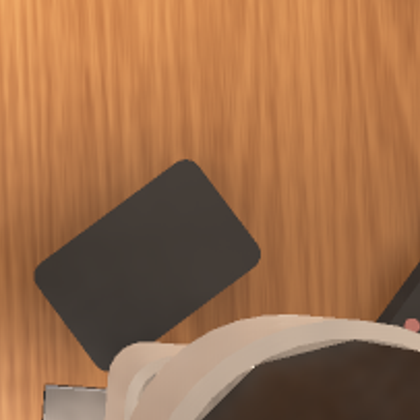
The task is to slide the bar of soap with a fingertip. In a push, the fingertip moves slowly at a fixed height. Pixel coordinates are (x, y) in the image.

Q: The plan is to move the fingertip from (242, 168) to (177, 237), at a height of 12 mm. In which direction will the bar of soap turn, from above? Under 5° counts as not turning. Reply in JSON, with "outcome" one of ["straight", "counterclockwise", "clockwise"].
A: {"outcome": "straight"}
